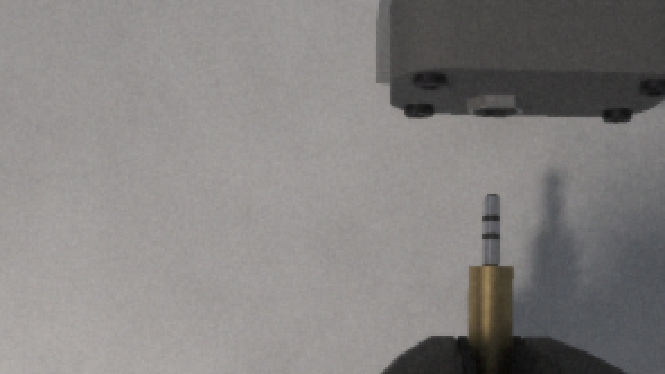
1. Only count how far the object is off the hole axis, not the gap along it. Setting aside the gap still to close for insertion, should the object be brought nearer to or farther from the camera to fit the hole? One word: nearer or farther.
nearer
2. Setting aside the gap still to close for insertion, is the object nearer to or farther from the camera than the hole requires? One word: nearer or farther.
farther
